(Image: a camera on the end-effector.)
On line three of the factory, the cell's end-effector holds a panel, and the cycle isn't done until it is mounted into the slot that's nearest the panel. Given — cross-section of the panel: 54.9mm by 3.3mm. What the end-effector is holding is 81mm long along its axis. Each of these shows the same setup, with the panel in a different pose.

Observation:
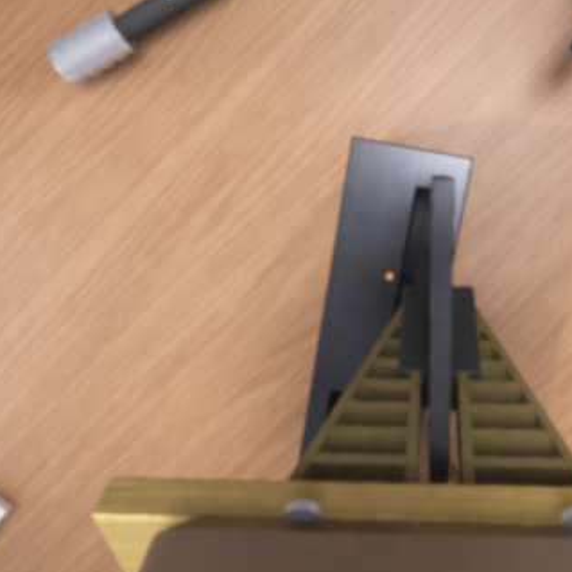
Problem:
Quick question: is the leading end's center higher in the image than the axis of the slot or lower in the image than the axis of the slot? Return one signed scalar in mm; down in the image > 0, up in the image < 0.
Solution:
-4
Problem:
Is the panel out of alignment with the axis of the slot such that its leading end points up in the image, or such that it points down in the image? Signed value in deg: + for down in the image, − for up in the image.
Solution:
0
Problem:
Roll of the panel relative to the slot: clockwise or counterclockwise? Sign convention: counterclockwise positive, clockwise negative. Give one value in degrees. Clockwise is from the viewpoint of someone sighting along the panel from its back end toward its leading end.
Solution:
10
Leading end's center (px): (436, 269)
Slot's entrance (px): (406, 279)

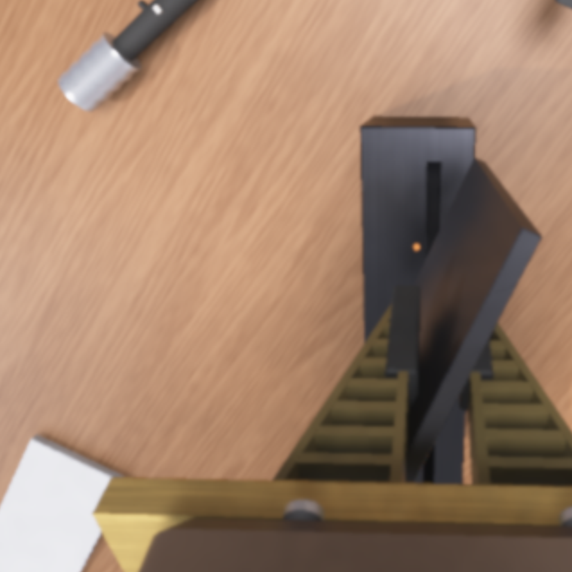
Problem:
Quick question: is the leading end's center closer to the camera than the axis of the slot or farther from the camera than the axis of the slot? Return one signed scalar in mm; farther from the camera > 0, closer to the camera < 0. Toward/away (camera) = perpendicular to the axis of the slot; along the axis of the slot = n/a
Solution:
-7
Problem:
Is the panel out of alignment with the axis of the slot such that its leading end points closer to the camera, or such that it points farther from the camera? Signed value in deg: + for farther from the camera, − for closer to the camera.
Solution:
1
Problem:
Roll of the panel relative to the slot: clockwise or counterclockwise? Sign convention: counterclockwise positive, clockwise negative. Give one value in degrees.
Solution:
-24
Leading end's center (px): (438, 246)
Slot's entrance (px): (432, 246)

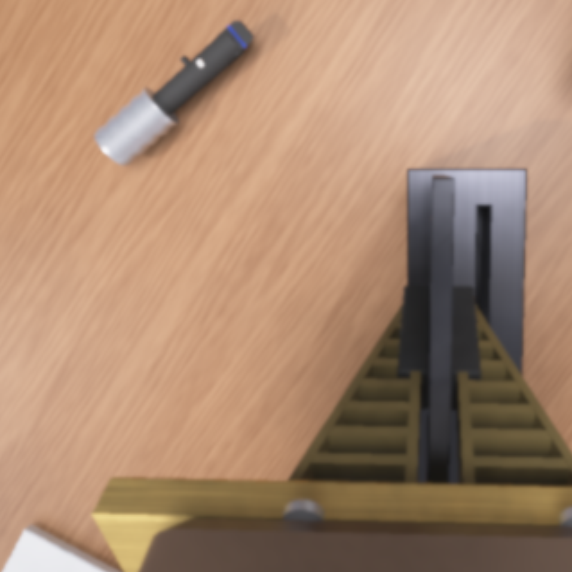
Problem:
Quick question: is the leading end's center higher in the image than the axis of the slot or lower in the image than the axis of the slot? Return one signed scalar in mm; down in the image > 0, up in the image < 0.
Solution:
-10
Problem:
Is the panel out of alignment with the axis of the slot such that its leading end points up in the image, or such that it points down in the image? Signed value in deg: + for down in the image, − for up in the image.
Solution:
0
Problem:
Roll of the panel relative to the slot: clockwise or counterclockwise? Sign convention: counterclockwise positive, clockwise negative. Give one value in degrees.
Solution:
-1
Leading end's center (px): (436, 269)
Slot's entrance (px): (482, 296)

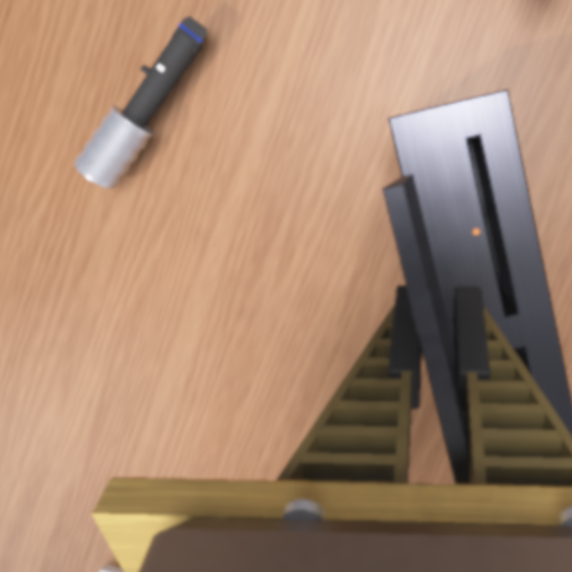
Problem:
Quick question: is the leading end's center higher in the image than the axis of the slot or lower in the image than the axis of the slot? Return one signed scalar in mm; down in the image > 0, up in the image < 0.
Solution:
11
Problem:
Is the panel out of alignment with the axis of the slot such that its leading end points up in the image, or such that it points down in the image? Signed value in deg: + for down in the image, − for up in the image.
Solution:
0
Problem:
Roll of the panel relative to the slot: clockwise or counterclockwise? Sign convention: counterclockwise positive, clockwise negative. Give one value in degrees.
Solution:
0
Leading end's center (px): (429, 267)
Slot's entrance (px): (492, 227)

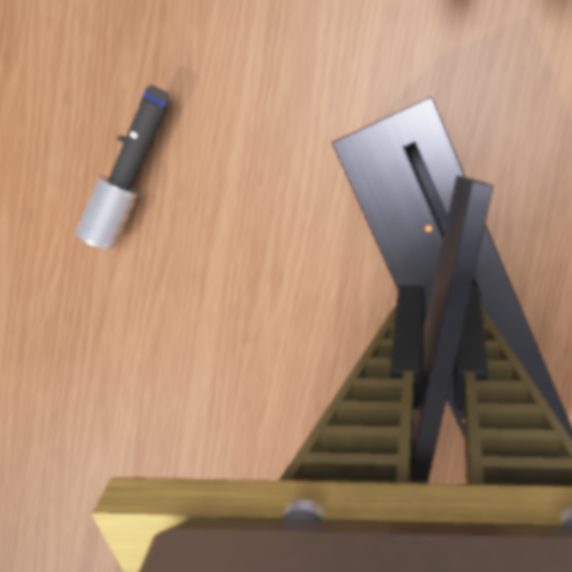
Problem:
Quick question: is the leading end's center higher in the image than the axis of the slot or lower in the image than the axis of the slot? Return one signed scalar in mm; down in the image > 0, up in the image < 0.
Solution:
11
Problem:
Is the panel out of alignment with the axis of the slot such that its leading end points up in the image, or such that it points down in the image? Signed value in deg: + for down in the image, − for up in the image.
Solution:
0
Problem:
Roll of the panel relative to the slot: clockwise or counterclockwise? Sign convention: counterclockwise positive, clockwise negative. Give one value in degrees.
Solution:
-35
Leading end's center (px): (442, 269)
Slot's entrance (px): (442, 222)

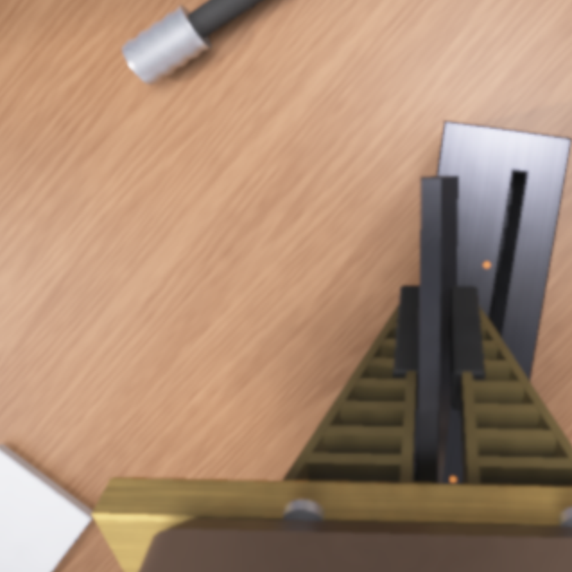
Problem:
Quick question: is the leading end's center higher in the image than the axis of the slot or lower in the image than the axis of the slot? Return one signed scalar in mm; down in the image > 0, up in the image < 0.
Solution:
1
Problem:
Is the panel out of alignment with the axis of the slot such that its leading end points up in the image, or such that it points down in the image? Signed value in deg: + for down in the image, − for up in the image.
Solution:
0
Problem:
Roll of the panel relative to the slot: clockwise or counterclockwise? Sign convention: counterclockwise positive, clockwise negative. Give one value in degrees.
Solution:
7
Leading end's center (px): (451, 270)
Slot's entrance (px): (504, 267)

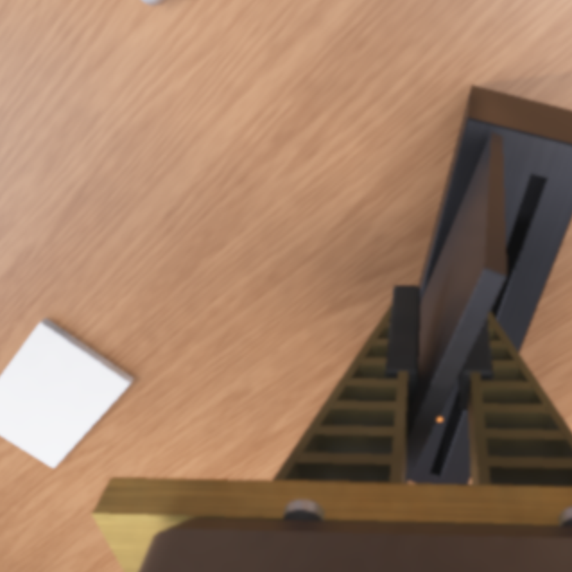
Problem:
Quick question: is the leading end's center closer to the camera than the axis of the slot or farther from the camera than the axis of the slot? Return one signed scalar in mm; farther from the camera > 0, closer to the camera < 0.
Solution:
-14
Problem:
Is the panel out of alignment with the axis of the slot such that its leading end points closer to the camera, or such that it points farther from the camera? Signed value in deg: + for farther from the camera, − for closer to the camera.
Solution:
3
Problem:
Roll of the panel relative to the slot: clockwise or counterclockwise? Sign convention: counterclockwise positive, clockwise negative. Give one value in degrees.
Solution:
-6
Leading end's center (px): (459, 222)
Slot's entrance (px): (509, 262)

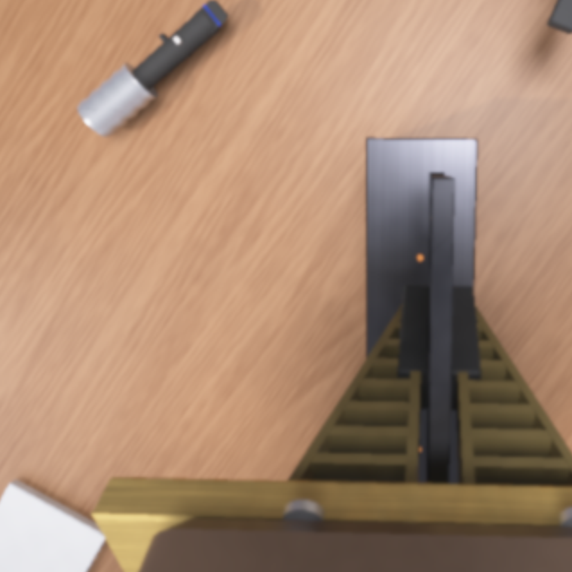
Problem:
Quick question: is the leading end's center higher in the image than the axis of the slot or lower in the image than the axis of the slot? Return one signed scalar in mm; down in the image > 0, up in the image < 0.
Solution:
0
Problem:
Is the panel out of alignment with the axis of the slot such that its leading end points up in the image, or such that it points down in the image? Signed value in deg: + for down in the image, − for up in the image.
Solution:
0
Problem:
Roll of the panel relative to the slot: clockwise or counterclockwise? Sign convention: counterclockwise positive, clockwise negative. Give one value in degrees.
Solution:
0
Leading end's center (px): (436, 269)
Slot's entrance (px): (436, 257)
